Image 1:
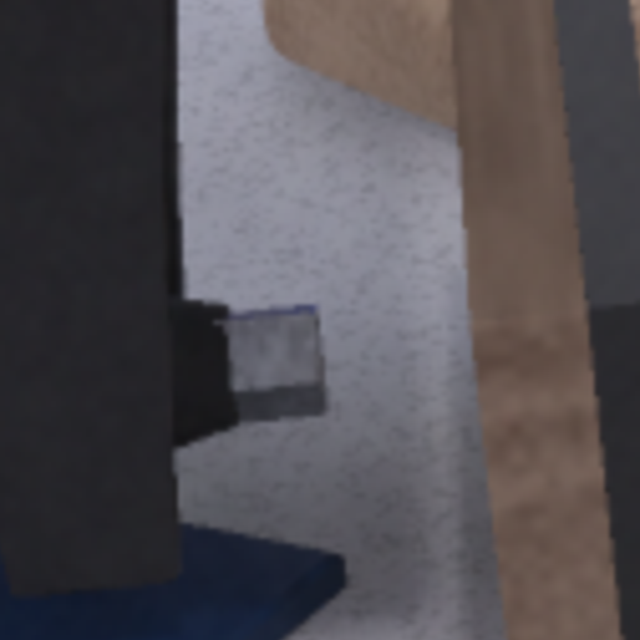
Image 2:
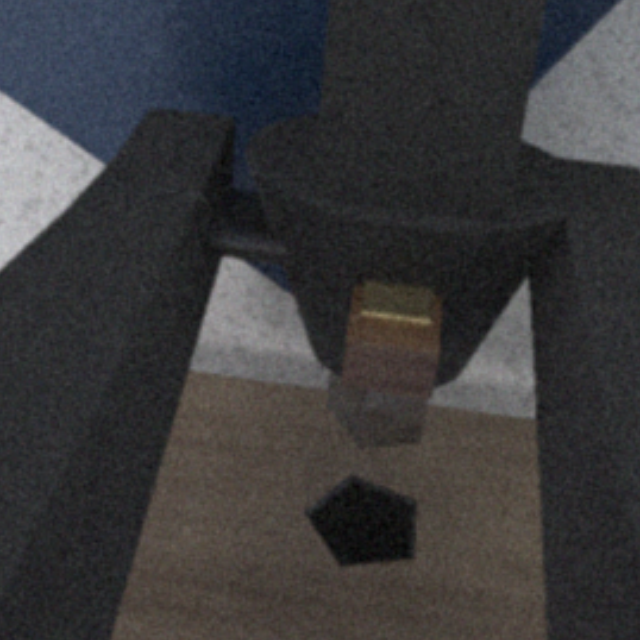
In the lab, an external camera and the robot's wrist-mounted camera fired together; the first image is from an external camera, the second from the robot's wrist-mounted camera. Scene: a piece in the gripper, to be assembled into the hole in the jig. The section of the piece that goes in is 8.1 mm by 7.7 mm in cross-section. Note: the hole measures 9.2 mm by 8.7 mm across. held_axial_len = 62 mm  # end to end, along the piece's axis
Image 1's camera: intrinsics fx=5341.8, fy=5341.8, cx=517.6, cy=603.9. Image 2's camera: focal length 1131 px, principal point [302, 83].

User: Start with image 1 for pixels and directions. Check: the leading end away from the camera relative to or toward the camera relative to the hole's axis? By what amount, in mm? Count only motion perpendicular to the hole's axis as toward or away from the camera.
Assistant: 0.0 mm
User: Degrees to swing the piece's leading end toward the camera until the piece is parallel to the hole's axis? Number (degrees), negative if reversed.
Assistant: 0.0
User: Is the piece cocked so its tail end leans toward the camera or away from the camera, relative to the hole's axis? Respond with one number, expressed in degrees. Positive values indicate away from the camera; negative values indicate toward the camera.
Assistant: 0.0
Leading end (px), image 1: [321, 355]
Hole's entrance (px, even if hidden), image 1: [484, 338]
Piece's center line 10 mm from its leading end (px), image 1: [181, 370]
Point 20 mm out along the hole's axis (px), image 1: [204, 368]
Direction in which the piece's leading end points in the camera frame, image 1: [0.99, -0.11, -0.02]
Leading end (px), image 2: [379, 416]
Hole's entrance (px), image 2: [365, 521]
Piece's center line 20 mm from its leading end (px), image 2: [407, 204]
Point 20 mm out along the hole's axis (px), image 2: [390, 332]
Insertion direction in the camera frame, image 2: [-0.07, 0.89, 0.45]
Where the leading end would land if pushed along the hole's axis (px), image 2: [365, 521]
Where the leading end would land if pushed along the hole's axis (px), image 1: [484, 338]
